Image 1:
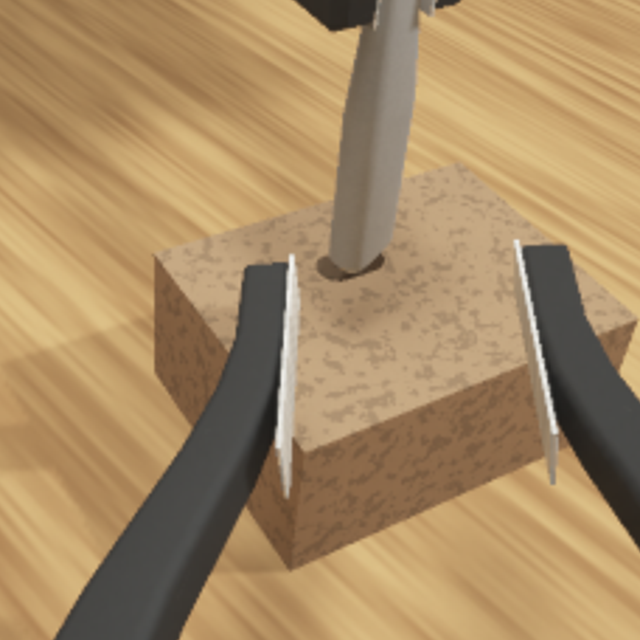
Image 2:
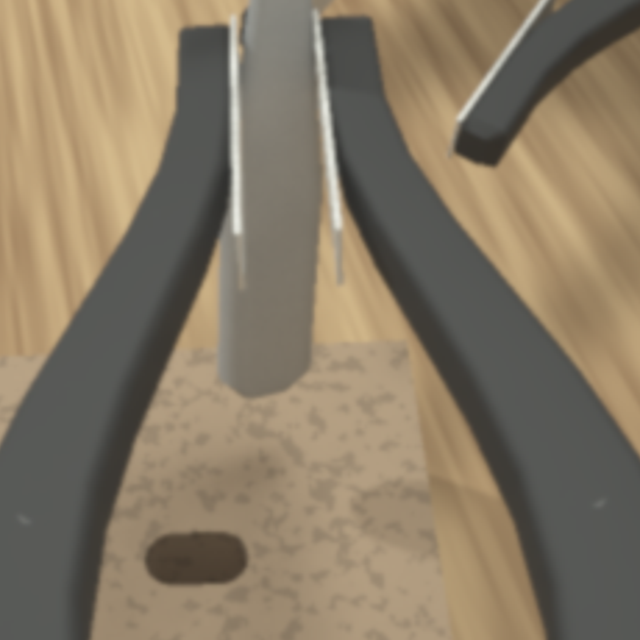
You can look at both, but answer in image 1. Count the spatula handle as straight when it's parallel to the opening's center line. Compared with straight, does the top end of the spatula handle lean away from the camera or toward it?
toward

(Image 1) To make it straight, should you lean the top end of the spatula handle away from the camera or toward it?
away

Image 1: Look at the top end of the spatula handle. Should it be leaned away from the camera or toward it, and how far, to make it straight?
Away from the camera, 7.9 degrees

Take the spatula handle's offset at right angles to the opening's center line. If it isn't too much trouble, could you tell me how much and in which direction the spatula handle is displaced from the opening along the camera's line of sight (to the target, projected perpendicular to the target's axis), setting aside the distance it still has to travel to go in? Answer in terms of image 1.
21.6 mm toward the camera

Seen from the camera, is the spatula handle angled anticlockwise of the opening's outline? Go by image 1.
Yes

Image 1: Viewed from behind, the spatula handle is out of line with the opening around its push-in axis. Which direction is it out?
Counterclockwise

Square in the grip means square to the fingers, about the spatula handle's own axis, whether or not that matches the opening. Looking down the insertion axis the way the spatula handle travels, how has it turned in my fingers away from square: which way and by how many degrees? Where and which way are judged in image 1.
Counterclockwise, 19.7 degrees

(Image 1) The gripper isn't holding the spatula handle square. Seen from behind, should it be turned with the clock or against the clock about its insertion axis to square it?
It should be turned with the clock.

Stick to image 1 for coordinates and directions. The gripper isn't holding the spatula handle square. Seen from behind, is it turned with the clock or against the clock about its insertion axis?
It's turned against the clock.
